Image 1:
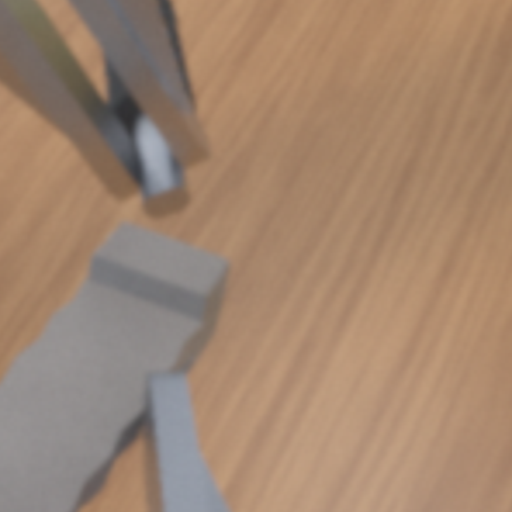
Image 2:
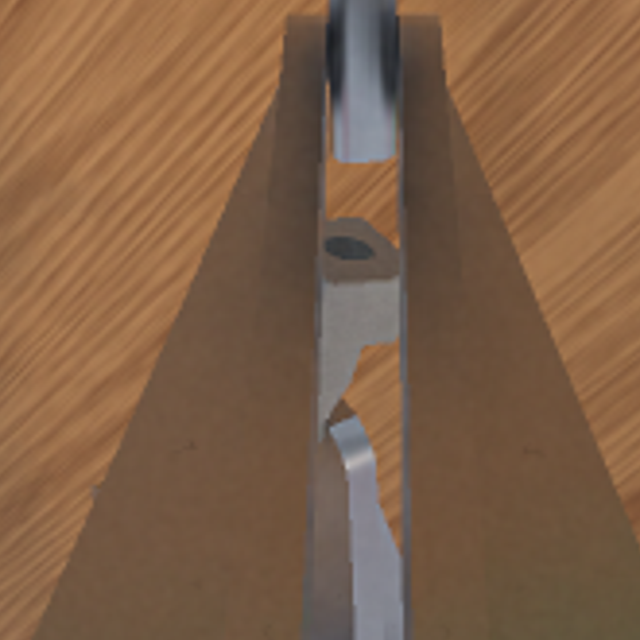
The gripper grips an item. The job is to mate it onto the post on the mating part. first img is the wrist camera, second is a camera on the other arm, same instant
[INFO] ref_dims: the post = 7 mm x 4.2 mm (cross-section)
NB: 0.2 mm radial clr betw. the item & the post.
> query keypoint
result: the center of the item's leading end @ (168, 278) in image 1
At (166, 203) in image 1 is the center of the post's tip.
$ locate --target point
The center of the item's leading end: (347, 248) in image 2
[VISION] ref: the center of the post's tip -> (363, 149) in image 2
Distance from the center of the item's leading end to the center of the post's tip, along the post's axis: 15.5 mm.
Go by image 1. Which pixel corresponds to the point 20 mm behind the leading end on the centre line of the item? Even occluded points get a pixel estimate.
(105, 361)
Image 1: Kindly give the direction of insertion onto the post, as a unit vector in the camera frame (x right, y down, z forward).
[0.02, -0.53, 0.85]
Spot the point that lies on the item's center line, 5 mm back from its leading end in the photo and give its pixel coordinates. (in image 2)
(331, 284)
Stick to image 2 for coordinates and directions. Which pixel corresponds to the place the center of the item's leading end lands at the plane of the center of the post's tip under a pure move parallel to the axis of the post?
(346, 142)
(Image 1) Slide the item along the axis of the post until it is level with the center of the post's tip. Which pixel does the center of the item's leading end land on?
(159, 215)
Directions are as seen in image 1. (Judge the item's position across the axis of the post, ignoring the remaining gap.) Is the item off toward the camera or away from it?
away
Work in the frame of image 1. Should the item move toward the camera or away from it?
toward
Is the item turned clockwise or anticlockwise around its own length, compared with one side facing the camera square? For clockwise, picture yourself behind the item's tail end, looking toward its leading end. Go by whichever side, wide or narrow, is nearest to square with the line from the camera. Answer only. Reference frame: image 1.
anticlockwise
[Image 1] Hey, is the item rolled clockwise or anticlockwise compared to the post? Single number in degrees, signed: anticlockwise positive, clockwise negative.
-32
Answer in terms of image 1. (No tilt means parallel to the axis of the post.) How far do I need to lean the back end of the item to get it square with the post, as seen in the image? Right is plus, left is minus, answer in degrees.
26°
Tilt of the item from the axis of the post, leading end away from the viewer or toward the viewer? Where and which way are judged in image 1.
away
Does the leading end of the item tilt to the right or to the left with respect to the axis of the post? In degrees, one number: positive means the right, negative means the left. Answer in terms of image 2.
22
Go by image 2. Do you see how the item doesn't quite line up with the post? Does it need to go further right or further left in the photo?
It needs to go further right.
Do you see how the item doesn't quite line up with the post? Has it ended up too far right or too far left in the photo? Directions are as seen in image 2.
It's ended up too far left.
